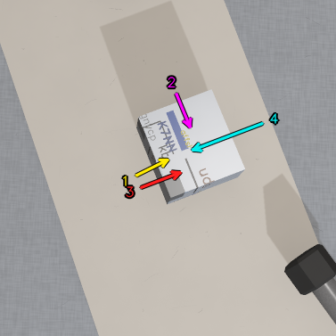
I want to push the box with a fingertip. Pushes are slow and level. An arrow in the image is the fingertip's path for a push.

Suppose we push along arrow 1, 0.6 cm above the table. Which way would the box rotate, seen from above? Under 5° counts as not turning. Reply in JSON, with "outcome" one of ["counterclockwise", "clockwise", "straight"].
{"outcome": "straight"}
